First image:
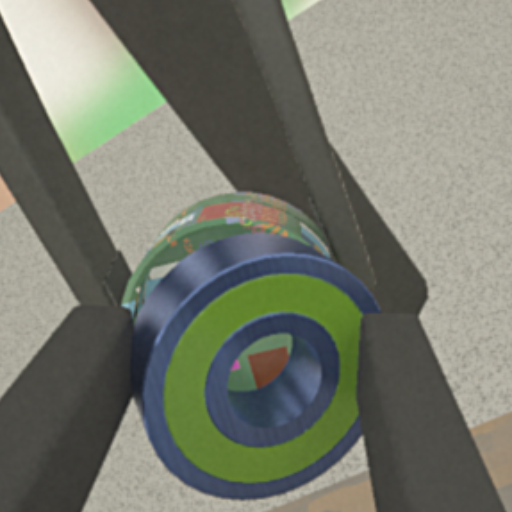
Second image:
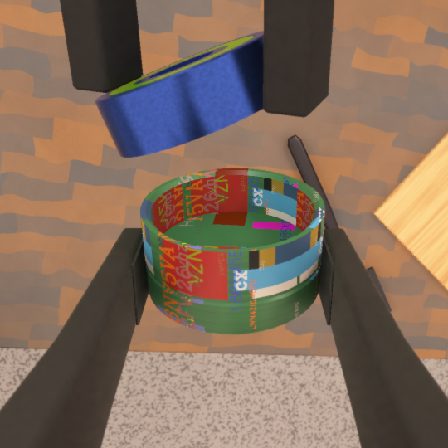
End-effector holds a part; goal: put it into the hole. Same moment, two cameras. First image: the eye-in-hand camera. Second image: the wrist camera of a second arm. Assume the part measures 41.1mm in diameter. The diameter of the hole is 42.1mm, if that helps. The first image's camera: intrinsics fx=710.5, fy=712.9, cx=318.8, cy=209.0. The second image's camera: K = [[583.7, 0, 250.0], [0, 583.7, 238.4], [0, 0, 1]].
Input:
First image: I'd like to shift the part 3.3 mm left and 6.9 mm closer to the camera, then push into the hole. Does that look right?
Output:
Not yet. That move goes the wrong way. Swing the part's back end 21 deg left and 4 deg farther from the camera, pivoting on its leading end. Move the part 3.3 mm left and 6.9 mm farther from the camera. Then guide it straight in.
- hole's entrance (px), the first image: [234, 327]
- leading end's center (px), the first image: [249, 349]
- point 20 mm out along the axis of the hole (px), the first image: [226, 372]
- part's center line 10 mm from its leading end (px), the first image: [269, 373]
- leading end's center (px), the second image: [203, 119]
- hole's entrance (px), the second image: [232, 204]
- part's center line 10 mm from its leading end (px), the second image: [185, 77]
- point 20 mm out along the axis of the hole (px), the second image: [231, 129]
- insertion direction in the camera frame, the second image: [0.00, 0.87, 0.50]
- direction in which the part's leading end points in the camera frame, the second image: [0.35, 0.86, 0.36]
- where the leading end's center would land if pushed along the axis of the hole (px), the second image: [207, 212]
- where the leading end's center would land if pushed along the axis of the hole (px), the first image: [256, 298]
